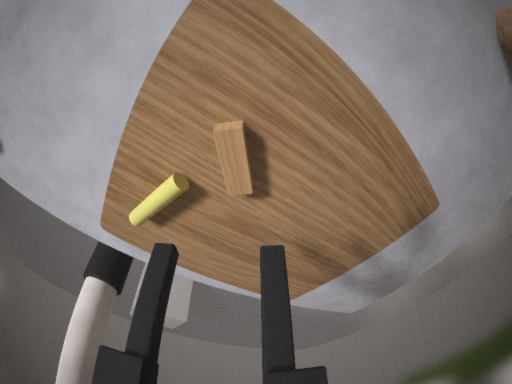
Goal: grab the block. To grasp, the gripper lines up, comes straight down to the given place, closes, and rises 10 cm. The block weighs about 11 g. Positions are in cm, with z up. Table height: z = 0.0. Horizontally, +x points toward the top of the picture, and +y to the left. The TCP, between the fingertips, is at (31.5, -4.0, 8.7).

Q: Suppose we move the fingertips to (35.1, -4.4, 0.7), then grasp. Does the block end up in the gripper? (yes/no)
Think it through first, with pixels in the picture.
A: Open fingertips: (200, 130) and (263, 128)
Their height above the table: 0.7 cm
Way in: clear.
The fingers overlap it by 0.8 cm from their tips.
Width at the pads: 2.1 cm
Once gripped, the pads press on it head-on.
Weight: about 11 g
Center of mass: (234, 160), 2.7 cm horizontally from the middle of where it's gripped
The pads can hold that.
Answer: yes

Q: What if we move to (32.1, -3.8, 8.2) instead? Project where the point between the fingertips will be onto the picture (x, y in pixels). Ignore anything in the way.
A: (212, 237)

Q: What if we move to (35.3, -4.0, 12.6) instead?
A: (188, 283)
